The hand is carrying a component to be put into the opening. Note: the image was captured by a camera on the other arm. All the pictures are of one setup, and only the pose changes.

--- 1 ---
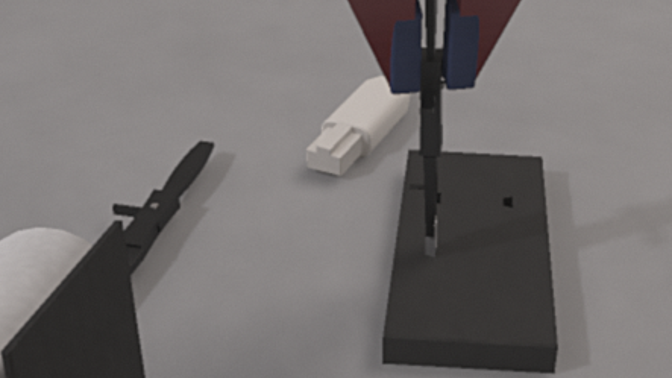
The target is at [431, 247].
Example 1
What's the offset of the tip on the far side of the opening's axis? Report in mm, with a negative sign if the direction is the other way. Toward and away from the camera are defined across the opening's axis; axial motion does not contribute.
-1.7
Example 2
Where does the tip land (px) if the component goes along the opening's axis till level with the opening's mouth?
[431, 251]
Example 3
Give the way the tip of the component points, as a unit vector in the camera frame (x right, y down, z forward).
[-0.01, 0.84, 0.54]

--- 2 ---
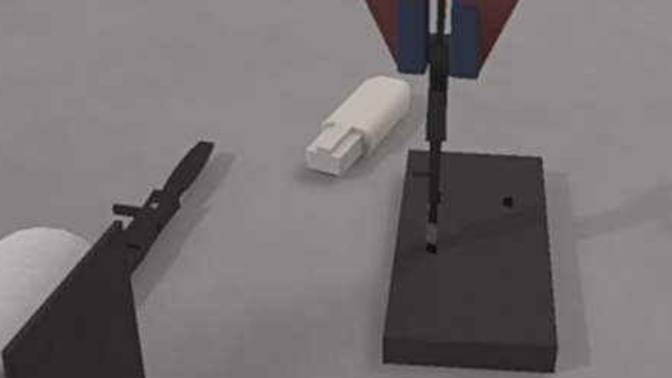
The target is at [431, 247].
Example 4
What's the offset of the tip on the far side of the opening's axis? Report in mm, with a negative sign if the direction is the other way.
+1.5
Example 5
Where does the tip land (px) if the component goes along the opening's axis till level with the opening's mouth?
[431, 244]
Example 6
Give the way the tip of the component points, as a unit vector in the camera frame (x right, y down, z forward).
[-0.04, 0.86, 0.52]

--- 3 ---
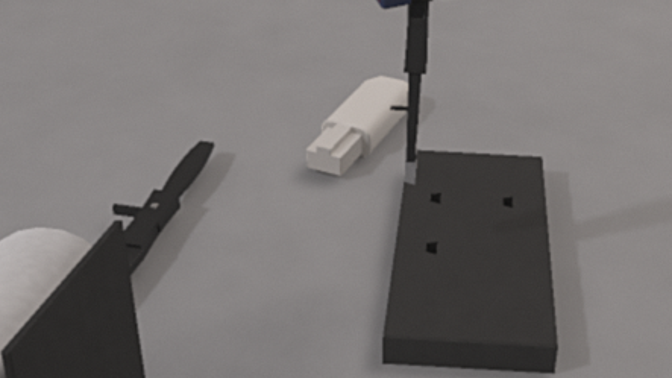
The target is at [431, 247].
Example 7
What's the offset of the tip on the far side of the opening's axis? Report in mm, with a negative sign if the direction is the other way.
-1.6
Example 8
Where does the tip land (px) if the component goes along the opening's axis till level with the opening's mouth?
[408, 250]
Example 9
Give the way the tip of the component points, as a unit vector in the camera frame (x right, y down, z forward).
[-0.06, 0.83, 0.55]

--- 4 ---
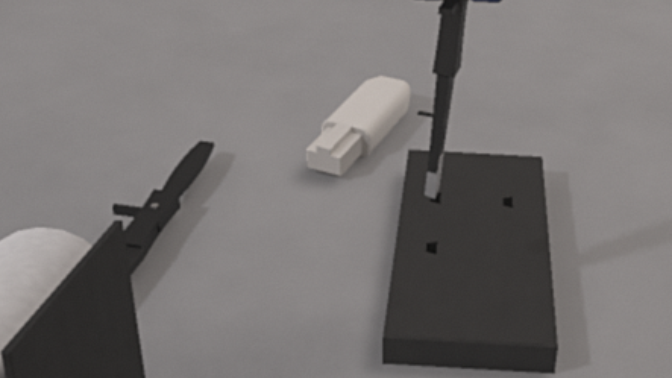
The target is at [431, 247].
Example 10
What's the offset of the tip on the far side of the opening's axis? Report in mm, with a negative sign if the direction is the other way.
-11.1
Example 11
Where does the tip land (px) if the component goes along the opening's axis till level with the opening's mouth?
[428, 273]
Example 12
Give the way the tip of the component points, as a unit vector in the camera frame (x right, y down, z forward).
[-0.11, 0.90, 0.43]

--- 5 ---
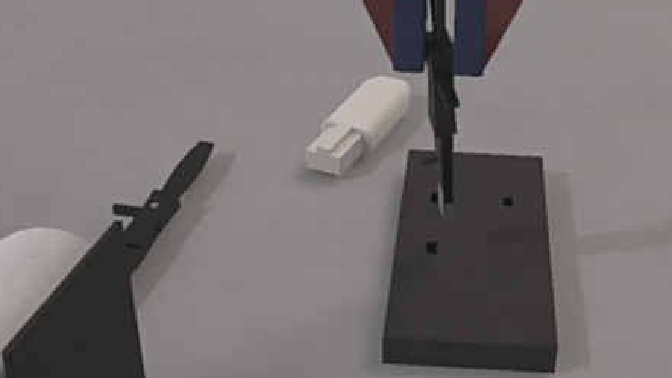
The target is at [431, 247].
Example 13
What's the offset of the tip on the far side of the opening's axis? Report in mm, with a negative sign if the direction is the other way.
+0.2
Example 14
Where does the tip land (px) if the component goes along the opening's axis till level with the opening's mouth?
[444, 247]
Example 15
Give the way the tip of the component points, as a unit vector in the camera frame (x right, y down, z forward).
[0.03, 0.68, 0.73]

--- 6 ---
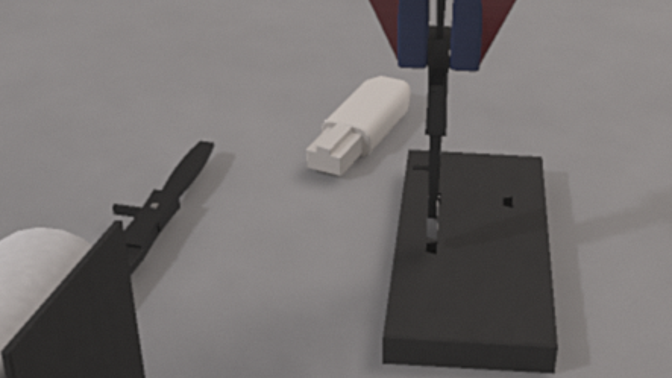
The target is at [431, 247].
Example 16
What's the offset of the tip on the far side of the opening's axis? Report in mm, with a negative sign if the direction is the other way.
0.0
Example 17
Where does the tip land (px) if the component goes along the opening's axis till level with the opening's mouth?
[431, 247]
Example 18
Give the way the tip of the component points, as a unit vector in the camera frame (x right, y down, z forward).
[-0.04, 0.85, 0.53]

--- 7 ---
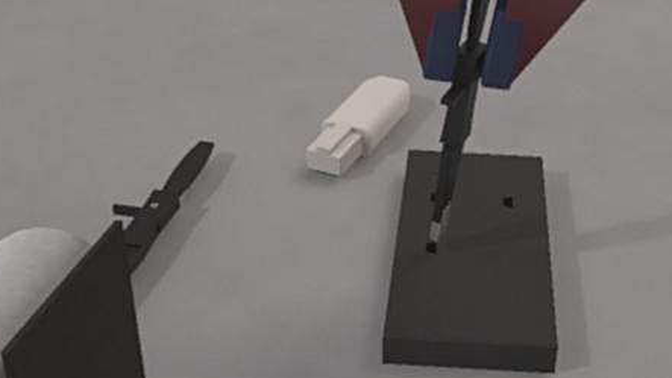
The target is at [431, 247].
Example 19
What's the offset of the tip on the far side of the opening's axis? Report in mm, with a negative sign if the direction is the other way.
0.0
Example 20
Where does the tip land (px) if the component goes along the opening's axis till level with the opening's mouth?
[436, 247]
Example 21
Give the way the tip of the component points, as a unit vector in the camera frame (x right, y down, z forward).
[-0.14, 0.79, 0.60]

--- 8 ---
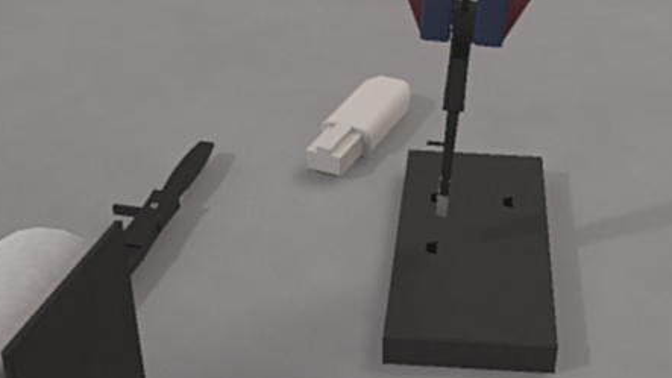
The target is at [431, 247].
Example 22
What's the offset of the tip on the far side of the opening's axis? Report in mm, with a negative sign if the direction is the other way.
+0.4
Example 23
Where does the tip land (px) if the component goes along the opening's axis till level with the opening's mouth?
[439, 247]
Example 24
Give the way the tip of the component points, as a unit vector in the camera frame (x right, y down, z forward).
[-0.09, 0.84, 0.53]
